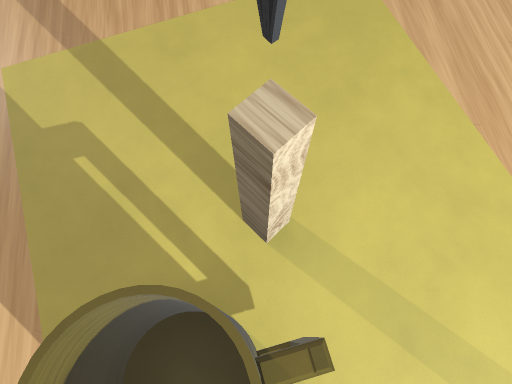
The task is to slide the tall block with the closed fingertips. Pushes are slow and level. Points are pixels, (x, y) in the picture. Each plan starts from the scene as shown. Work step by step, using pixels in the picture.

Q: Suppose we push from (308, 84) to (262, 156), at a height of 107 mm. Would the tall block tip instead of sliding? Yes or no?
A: Center of mass: (268, 184)
The push is 107 mm up, and the edge of the base is 13 mm past the center of mass.
Tipping takes table friction over about 0.1, and most tables have more.
Answer: Yes

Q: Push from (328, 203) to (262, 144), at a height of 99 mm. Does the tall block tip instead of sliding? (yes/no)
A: Center of mass: (268, 184)
The push is 99 mm up, and the edge of the base is 12 mm past the center of mass.
Tipping takes table friction over about 0.1, and most tables have more.
Answer: yes
